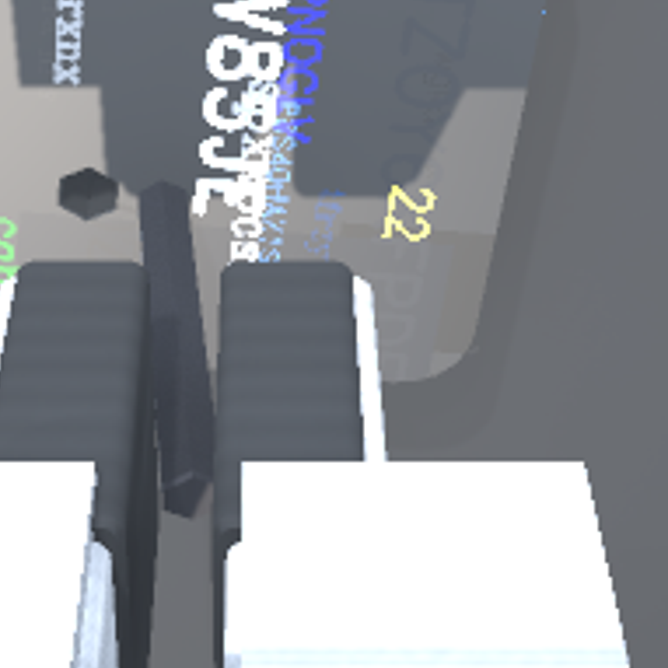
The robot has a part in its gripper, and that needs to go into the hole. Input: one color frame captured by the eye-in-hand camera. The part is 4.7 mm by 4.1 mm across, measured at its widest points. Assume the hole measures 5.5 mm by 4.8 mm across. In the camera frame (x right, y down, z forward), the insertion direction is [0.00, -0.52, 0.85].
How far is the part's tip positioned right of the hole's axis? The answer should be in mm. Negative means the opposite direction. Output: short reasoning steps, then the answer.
Tip at (162, 200), hole at (88, 194)
Gap along the axis ≈ 0.4 mm
Pushed straight in, it lands at (162, 197)
Its miss has a component of 74.0 px right
Scale that way ≈ 11.88 px/mm
Offset = 74.0 / 11.88 = 6.2 mm
Answer: +6.2
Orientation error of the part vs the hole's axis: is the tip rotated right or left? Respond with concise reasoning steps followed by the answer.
Tip at (162, 200)
30 mm back along its center line: (189, 461)
If it were straight, that would be at (138, 464)
The difference has a component of 49.4 px right
At about 14.43 px/mm, that's 49.4 / 14.43 = 3.4 mm
Its rear end leans asin(3.4 / 30) = 7° that way, so its tip points left
Answer: left
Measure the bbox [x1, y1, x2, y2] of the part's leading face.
[137, 179, 186, 221]
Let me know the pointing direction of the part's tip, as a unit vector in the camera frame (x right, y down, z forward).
[-0.11, -0.51, 0.85]
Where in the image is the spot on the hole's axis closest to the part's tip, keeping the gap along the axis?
(87, 196)
